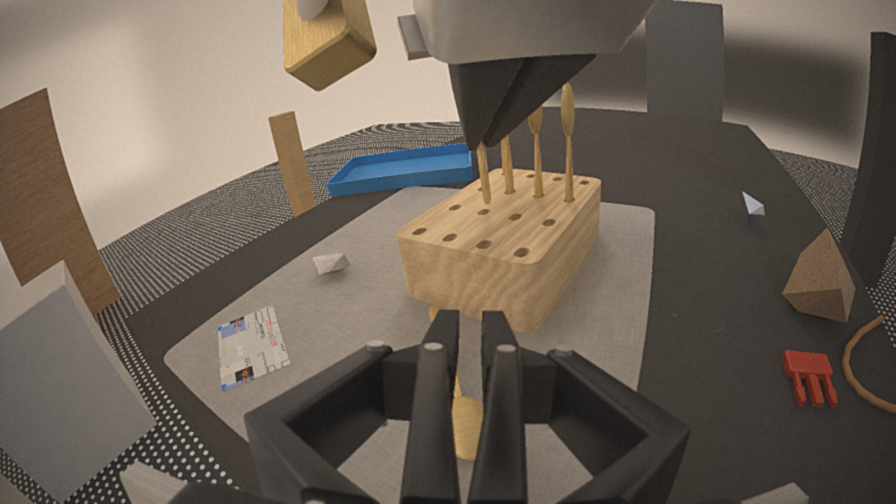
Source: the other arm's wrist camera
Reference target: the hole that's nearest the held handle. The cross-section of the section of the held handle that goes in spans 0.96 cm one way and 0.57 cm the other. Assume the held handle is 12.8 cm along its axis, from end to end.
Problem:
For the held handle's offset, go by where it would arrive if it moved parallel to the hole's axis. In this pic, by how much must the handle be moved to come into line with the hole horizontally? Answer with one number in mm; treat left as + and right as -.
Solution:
+3.6 mm
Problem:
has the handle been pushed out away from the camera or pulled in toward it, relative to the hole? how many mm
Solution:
pulled in toward the camera, 5.1 mm
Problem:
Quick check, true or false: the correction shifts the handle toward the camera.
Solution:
False
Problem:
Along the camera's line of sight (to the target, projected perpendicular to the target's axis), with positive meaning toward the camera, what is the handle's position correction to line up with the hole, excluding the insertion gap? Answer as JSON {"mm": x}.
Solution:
{"mm": -5.1}
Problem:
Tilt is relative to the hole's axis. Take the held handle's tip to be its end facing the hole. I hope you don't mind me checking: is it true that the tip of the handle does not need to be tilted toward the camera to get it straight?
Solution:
Yes
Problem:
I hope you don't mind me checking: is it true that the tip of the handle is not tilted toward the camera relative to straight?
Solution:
No
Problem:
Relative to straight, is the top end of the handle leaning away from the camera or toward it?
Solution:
It leans 13 degrees away from the camera.
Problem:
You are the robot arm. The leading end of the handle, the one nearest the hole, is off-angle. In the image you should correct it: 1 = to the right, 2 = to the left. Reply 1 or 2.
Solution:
2
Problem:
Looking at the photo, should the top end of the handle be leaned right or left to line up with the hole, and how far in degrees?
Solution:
Right, 2°
